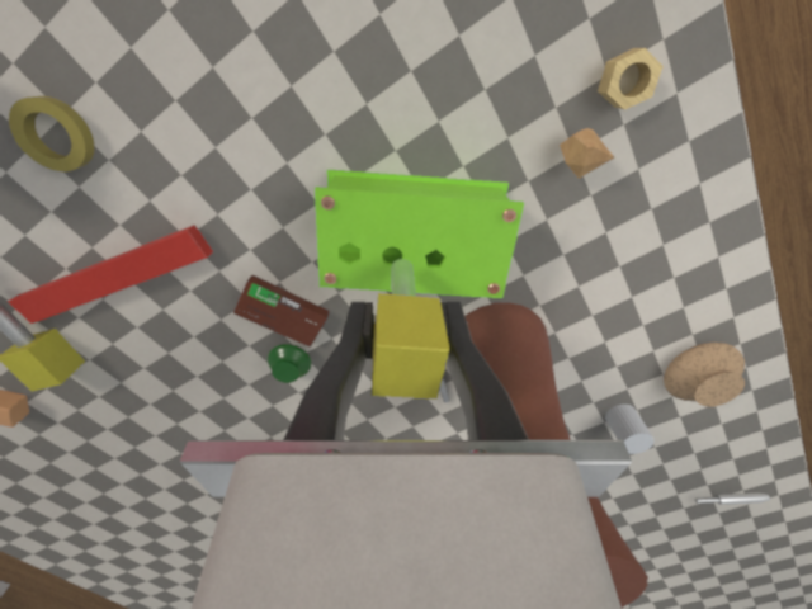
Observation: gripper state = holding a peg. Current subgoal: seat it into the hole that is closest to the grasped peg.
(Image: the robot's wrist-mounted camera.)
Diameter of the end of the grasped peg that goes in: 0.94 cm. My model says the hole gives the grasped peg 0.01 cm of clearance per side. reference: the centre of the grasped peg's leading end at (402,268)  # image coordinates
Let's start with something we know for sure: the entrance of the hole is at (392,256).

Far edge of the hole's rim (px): (392,266)
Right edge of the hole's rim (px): (403,257)
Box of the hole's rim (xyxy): [381, 246, 403, 266]
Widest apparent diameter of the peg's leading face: 22 px
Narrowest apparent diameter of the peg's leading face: 19 px
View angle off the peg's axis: 30 deg
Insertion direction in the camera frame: [0.00, -0.53, 0.85]
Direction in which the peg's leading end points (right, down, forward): [-0.04, -0.57, 0.82]
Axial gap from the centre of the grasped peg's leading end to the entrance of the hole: 10 mm
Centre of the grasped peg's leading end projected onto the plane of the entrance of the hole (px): (402,258)

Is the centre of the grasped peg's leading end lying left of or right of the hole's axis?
Right

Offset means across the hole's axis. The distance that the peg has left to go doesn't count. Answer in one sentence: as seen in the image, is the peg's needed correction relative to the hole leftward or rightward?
Its needed correction is leftward.

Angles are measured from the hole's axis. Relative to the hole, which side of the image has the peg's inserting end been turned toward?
Left

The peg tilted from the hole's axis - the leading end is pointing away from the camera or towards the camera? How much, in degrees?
Towards, 3 deg

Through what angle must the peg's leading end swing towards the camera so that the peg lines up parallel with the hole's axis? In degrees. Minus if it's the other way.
-3

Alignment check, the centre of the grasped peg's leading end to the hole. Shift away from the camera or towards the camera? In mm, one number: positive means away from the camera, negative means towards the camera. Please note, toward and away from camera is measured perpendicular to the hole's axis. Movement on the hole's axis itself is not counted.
-1
